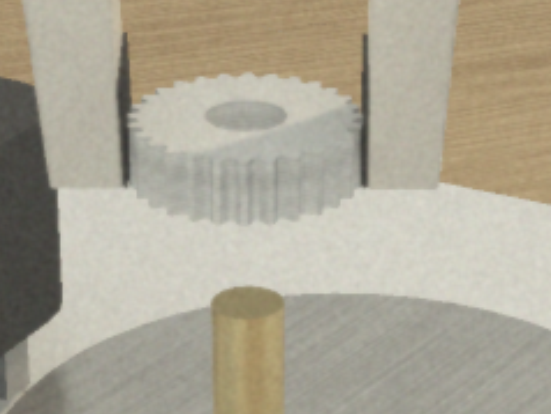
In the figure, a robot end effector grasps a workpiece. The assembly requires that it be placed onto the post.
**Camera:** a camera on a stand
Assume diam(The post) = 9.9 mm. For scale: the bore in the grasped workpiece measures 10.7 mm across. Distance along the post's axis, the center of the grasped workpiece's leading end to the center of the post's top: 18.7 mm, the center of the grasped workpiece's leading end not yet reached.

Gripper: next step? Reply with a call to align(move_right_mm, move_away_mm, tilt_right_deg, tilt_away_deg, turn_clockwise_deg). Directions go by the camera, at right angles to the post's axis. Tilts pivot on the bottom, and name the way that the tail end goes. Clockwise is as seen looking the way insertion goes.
align(0.0, 0.0, 0, 0, 0)
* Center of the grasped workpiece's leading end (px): [246, 176]
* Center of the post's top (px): [247, 302]
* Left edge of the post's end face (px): [211, 303]
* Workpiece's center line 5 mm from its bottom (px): [246, 141]
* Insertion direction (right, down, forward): [-0.03, 0.92, 0.40]
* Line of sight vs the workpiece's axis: 66 degrees
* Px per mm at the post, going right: 7.4
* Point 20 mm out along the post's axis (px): [246, 167]
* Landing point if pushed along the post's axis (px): [247, 302]
